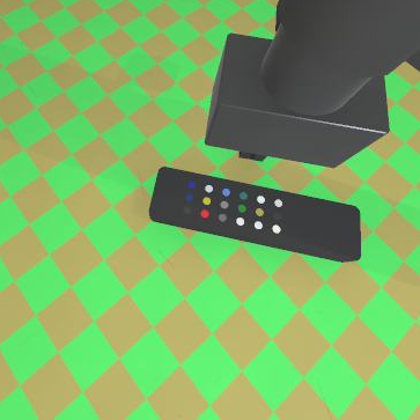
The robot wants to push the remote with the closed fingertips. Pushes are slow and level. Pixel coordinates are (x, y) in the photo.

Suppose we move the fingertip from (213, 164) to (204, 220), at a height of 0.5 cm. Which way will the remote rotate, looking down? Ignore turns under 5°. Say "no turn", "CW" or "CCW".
CCW

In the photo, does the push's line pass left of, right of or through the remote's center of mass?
Left of it

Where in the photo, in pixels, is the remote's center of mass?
(251, 213)

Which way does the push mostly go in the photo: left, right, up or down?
down
